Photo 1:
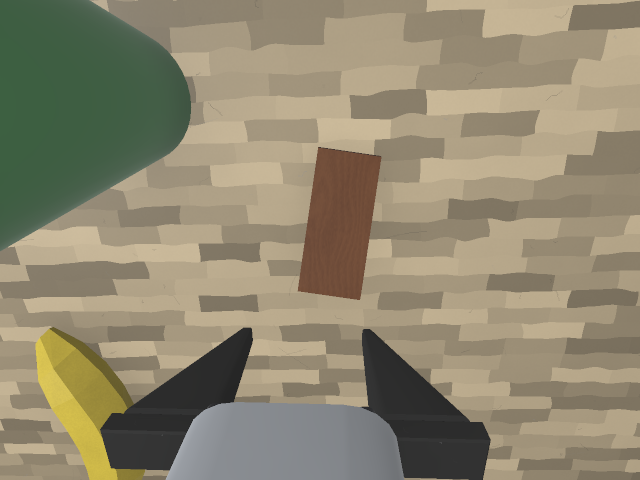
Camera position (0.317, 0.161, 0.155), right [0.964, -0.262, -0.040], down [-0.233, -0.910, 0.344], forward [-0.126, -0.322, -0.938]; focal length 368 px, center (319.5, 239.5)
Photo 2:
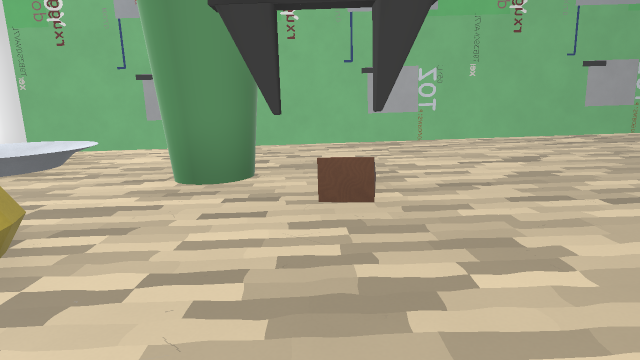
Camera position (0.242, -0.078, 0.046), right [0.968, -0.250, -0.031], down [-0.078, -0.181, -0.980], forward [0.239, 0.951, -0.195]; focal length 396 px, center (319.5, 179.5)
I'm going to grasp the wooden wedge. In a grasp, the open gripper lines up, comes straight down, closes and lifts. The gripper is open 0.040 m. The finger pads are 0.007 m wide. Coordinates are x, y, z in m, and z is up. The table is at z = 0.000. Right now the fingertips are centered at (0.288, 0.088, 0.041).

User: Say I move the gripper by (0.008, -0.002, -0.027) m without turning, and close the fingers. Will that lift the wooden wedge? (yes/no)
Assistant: no
